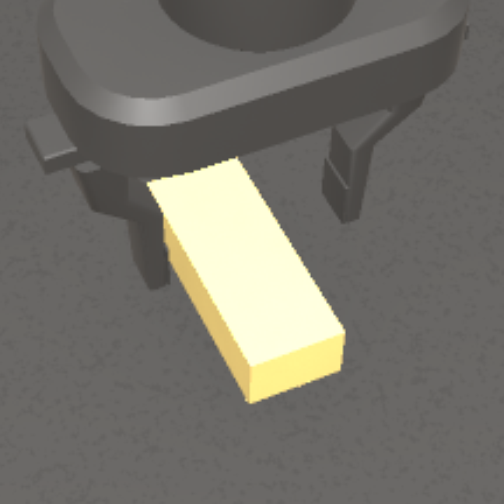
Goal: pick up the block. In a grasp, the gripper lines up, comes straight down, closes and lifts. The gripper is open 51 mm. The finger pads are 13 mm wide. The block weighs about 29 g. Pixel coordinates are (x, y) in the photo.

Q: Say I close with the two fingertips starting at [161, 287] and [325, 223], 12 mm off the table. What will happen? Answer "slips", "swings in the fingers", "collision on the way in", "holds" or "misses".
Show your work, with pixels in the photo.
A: Way in: clear.
The fingers overlap it by 5 mm from their tips.
Width at the pads: 27 mm
Once gripped, the pads press on it head-on.
Weight: about 29 g
Center of mass: [241, 274], 3 mm horizontally from the middle of where it's gripped
The pads can hold that.
Answer: holds
